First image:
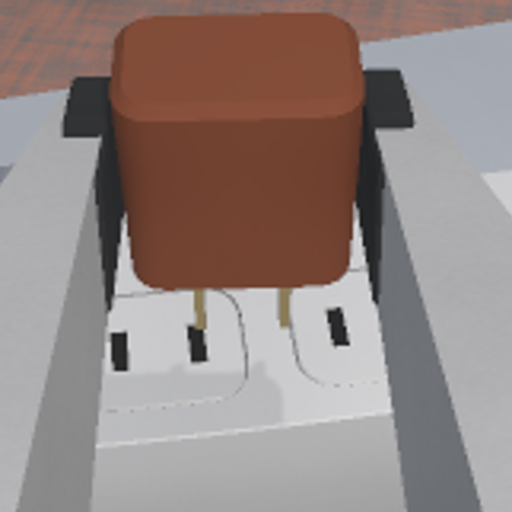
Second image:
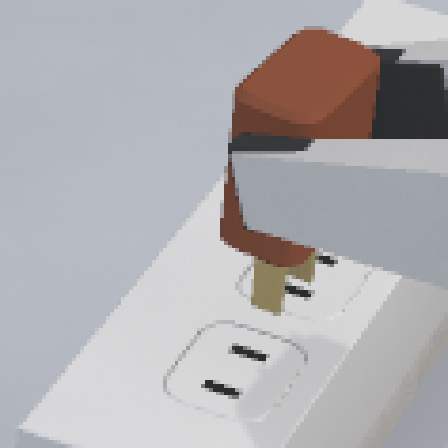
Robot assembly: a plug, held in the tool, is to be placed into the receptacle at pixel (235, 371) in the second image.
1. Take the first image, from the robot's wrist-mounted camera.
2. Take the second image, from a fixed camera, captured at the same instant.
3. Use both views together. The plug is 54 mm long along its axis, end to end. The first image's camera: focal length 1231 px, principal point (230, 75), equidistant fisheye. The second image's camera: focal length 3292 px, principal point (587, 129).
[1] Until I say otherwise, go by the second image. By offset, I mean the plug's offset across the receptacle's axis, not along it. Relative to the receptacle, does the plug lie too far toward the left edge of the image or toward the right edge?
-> It lies too far toward the right edge.
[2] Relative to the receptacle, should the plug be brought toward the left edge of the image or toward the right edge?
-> It should be brought toward the left edge.
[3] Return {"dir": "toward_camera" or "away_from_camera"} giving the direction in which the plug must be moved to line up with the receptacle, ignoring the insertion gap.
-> {"dir": "toward_camera"}
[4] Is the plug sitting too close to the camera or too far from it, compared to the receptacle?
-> Too far
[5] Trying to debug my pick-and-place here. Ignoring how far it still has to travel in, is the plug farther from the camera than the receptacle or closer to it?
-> Farther
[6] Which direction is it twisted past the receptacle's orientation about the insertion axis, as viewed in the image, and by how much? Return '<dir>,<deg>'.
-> clockwise,6.1
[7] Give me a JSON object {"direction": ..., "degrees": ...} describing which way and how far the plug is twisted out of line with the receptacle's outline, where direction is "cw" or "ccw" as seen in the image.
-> {"direction": "cw", "degrees": 6.1}
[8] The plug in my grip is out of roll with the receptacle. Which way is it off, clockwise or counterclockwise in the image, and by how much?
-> Clockwise, by 6.1°.
